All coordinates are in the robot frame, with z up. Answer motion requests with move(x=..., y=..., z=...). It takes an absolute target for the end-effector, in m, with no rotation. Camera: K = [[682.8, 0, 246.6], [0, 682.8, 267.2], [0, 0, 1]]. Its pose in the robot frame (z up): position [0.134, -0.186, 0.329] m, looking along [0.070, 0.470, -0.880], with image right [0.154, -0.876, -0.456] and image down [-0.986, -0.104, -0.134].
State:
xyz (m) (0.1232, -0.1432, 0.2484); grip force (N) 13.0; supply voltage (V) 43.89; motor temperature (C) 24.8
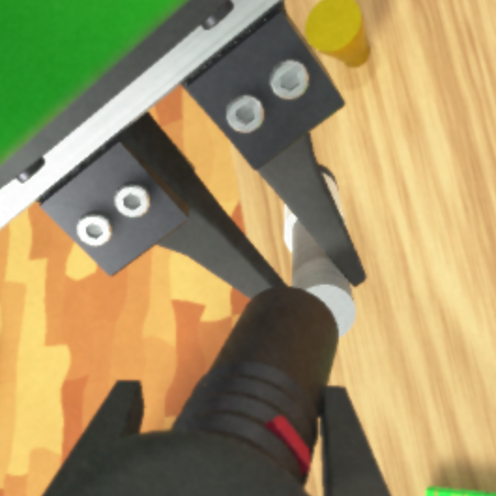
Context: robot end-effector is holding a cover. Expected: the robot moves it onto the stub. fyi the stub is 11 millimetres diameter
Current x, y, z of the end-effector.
(0.1232, -0.1432, 0.2484)
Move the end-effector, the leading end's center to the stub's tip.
move(x=0.1271, y=-0.1423, z=0.2325)
